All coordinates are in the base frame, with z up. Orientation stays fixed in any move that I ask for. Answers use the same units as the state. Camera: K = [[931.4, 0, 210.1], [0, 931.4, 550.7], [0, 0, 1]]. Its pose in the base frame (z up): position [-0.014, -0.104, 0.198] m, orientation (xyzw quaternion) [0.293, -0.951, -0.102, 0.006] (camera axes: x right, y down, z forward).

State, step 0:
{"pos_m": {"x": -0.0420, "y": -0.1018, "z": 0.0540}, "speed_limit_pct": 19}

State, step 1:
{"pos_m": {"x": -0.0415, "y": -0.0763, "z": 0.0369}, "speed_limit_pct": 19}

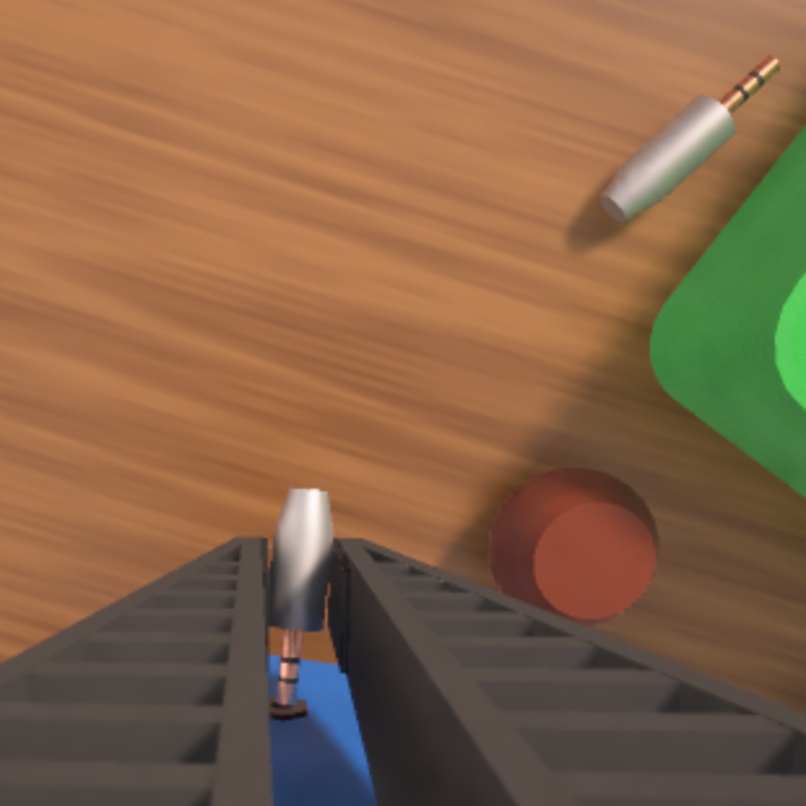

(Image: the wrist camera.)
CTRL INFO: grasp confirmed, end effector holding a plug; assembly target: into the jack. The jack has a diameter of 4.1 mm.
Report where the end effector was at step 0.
{"x": -0.0420, "y": -0.1018, "z": 0.0540}
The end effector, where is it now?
{"x": -0.0415, "y": -0.0763, "z": 0.0369}
